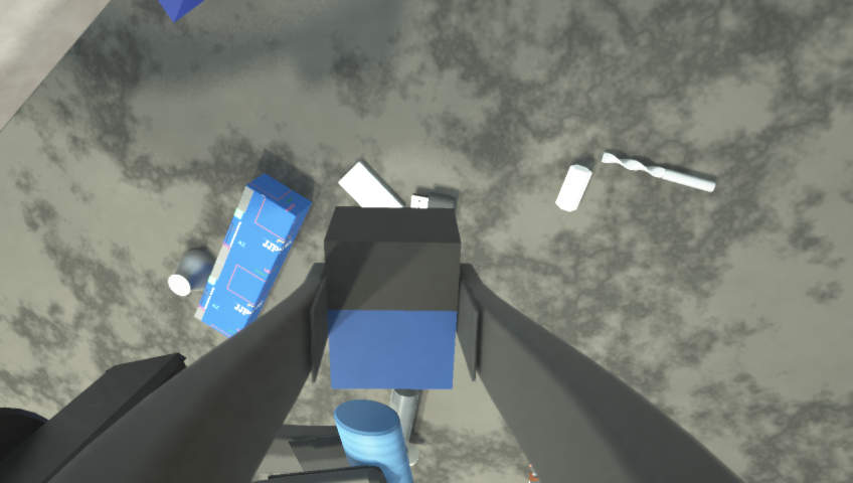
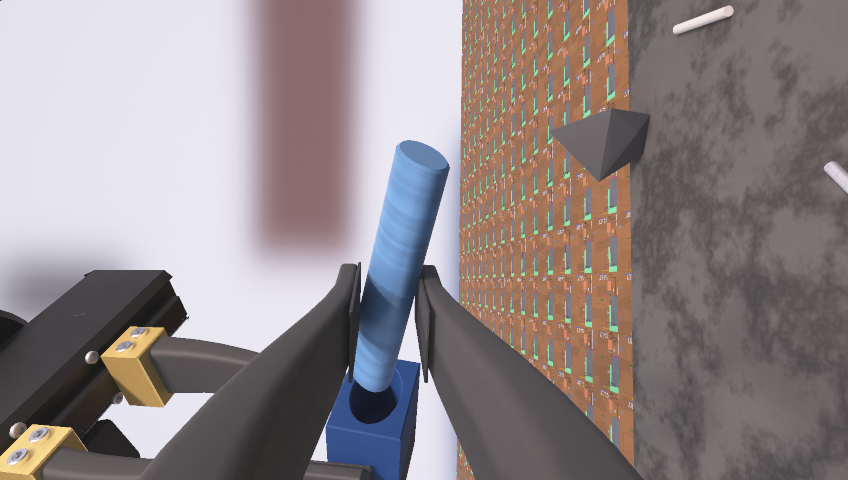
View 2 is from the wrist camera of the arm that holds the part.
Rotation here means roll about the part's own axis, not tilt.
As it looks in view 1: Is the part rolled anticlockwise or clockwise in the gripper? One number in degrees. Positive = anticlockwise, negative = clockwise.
-11
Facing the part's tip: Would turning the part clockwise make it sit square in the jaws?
no
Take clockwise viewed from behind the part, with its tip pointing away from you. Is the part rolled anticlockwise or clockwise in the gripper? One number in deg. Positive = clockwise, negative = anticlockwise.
-11
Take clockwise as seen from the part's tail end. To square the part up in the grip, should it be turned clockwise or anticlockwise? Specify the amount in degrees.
clockwise, 11 degrees
